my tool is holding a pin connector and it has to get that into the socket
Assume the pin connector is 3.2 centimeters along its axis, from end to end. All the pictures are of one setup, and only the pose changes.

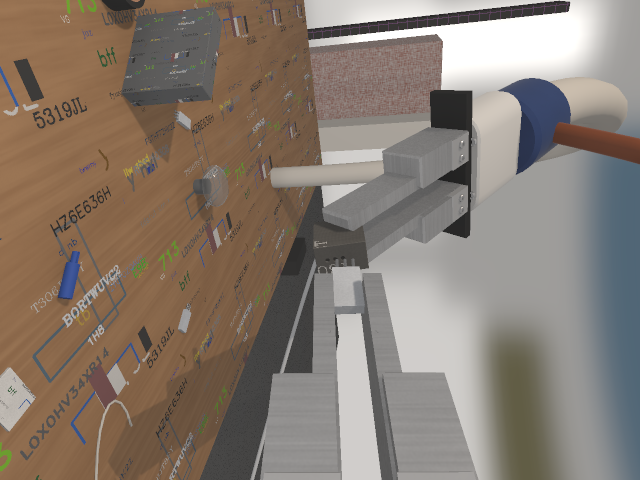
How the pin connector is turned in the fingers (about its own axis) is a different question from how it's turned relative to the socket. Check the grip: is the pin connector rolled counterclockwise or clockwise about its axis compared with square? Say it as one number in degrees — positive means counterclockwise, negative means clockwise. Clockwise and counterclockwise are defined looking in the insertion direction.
1.9
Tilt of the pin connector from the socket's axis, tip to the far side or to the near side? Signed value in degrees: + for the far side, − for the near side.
-2.1
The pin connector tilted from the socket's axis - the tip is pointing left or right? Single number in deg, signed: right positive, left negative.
0.0
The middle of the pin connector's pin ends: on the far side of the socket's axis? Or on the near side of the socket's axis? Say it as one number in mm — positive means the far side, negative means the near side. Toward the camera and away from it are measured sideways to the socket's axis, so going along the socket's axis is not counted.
-1.8

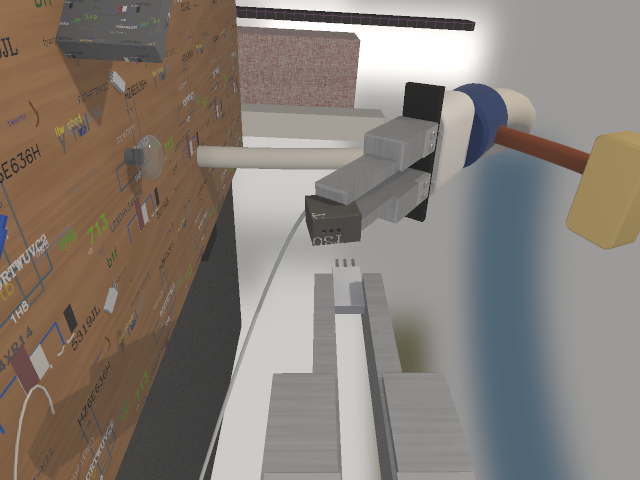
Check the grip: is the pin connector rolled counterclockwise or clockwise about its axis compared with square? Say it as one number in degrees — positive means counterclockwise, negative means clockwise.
0.0
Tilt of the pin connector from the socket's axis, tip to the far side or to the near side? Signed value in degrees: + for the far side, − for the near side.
3.4
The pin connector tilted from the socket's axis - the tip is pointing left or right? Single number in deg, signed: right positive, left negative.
9.2
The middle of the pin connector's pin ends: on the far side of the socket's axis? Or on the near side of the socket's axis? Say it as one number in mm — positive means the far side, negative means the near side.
5.1

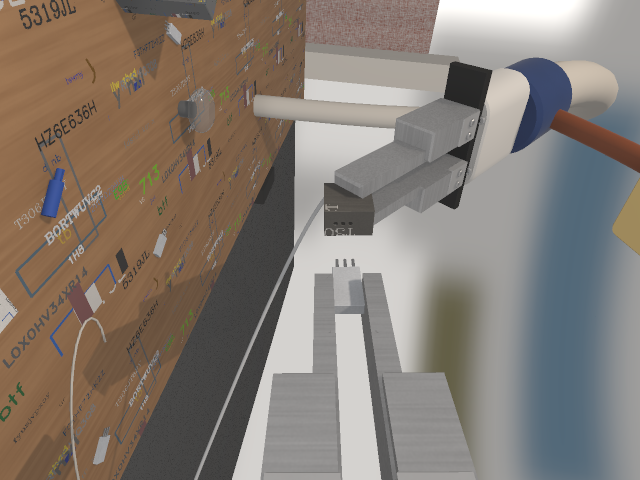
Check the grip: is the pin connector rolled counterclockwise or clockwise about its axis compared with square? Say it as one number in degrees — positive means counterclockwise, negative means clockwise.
0.0
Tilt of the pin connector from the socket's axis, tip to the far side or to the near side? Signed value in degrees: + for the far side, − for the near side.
7.5
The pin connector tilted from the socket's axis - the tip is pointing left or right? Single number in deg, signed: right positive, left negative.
-0.6
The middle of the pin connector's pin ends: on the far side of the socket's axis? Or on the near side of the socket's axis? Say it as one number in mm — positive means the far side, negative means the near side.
3.7

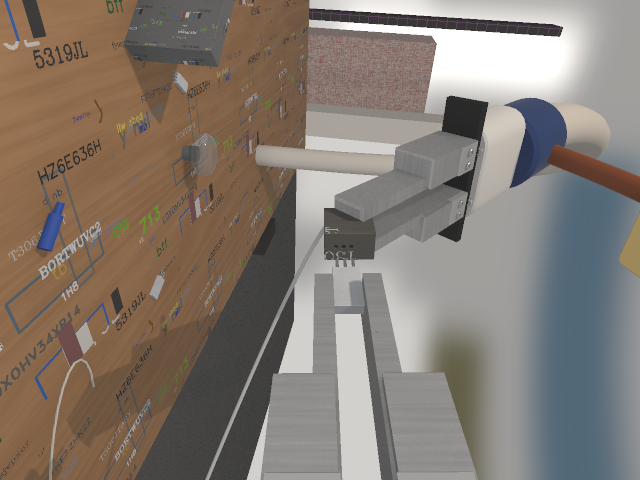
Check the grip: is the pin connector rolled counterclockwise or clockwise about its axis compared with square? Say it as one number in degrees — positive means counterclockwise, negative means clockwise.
0.0
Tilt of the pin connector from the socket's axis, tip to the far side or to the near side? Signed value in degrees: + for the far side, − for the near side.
0.0
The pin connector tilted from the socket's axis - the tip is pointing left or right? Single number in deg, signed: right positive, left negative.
0.0
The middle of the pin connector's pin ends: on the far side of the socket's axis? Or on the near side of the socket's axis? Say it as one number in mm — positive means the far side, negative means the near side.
0.0
